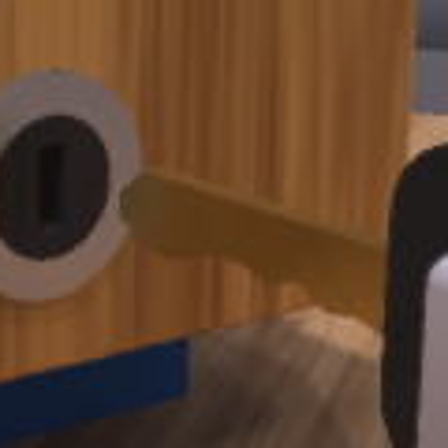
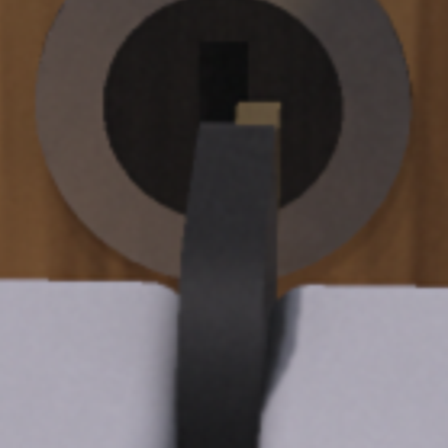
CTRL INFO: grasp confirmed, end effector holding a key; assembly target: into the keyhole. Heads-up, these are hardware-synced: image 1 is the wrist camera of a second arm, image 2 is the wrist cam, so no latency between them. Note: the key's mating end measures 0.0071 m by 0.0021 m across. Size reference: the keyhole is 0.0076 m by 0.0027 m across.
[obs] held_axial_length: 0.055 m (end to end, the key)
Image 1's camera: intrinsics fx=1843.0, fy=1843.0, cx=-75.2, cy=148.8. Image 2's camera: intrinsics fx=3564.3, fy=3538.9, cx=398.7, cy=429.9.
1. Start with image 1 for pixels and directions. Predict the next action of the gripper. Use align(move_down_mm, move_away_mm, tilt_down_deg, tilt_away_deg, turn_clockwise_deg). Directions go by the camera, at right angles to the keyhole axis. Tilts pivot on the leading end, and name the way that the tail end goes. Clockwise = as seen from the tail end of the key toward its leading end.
align(1.1, -2.0, 0, 0, 0)
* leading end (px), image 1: [129, 202]
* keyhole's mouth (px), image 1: [51, 187]
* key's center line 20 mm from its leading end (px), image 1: [296, 260]
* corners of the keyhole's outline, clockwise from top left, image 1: [38, 147], [64, 143], [63, 227], [38, 232]
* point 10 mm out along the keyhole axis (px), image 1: [122, 213]
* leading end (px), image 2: [260, 150]
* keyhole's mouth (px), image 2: [223, 108]
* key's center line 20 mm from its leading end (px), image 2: [248, 279]
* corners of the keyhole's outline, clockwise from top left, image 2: [198, 40], [248, 41], [247, 175], [198, 174]
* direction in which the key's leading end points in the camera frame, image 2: [-0.01, -0.38, 0.93]
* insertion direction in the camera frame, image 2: [-0.01, -0.38, 0.93]
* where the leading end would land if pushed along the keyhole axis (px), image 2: [264, 106]
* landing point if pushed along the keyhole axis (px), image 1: [71, 182]
